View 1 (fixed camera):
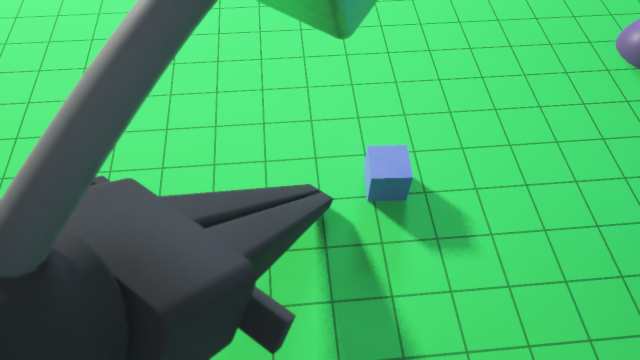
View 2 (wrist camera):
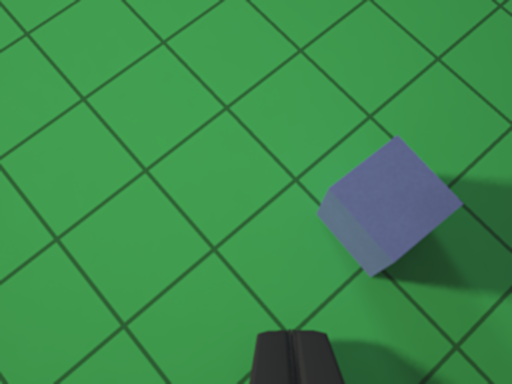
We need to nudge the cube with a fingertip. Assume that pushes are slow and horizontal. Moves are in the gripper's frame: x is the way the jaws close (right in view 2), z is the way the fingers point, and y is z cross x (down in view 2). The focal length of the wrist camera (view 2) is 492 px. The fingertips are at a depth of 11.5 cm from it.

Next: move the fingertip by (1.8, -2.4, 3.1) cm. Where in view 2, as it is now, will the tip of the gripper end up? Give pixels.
(358, 178)

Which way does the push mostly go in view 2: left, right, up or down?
up

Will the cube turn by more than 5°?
Yes.
